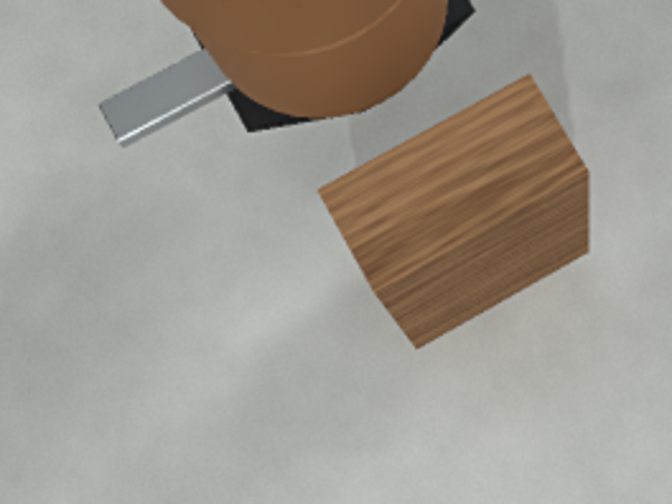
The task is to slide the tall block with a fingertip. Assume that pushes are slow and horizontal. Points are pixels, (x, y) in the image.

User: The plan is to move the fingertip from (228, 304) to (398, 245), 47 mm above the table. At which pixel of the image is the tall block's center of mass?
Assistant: (467, 224)

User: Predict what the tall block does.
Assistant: It slides along with almost no turn.
